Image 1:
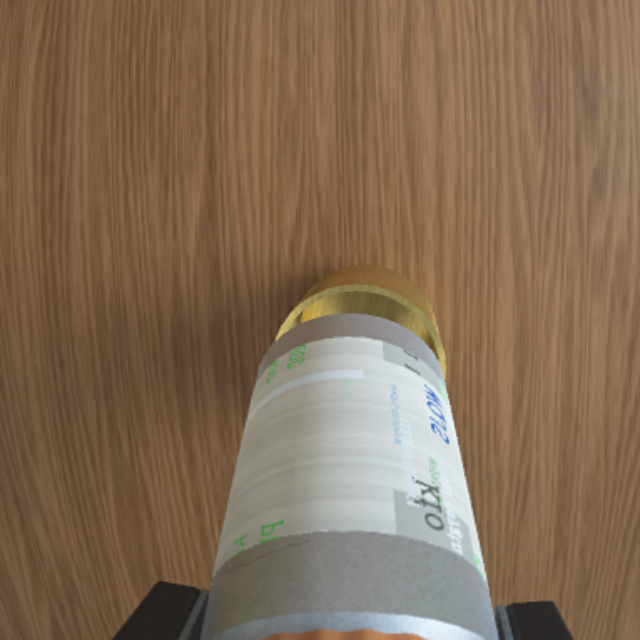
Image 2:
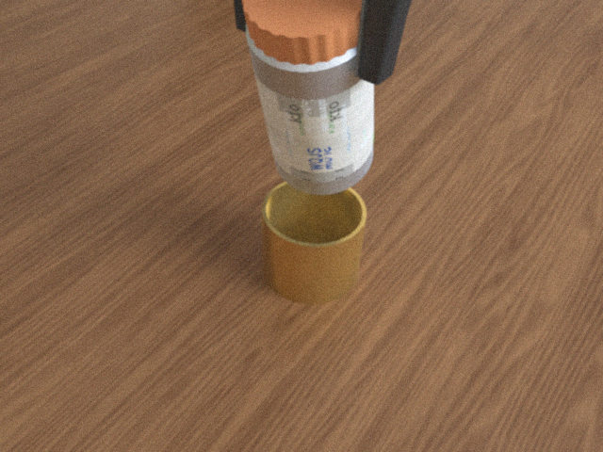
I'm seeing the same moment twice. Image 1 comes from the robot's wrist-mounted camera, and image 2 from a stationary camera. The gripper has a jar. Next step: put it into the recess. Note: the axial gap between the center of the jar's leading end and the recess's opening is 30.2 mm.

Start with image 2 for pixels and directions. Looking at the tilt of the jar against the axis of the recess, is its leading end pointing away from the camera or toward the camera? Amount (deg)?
17° away
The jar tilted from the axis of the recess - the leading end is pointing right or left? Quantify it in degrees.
6° right
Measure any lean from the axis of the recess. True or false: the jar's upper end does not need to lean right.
false
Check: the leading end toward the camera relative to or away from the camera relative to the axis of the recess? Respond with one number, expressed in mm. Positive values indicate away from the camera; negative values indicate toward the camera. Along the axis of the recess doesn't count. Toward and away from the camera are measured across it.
3.9
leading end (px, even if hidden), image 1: [350, 388]
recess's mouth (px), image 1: [357, 369]
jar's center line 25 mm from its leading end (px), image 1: [349, 457]
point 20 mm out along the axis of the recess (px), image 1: [353, 391]
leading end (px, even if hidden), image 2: [323, 155]
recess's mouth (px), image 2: [314, 209]
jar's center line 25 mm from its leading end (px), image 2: [319, 121]
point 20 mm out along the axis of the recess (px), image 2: [316, 177]
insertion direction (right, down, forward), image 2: [-0.04, 0.72, 0.69]
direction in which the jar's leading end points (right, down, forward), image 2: [0.10, 0.50, 0.86]
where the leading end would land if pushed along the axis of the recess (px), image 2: [319, 204]
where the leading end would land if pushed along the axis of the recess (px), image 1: [358, 354]
